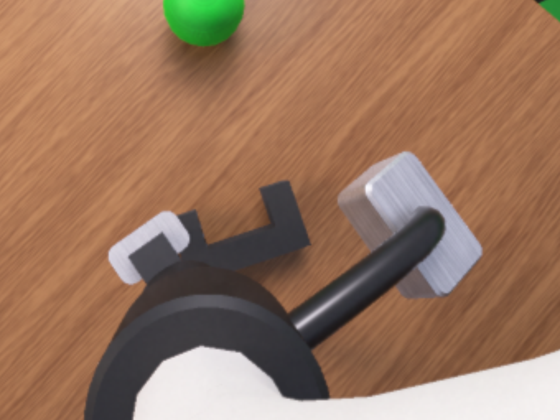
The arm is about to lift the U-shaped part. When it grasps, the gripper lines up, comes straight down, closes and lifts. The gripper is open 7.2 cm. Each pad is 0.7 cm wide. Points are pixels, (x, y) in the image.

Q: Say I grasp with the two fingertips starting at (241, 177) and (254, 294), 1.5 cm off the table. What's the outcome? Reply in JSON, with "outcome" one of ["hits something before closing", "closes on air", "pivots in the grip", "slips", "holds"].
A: {"outcome": "holds"}
